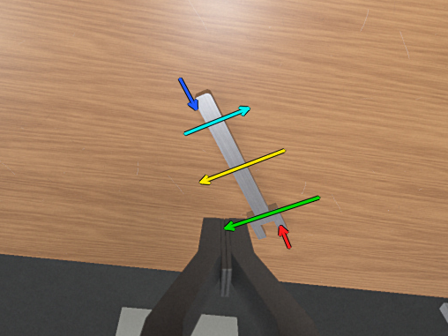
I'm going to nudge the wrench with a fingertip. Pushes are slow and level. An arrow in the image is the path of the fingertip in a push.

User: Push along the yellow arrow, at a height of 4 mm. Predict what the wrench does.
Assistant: It slides, and turns counterclockwise by about 40° (seen from above).
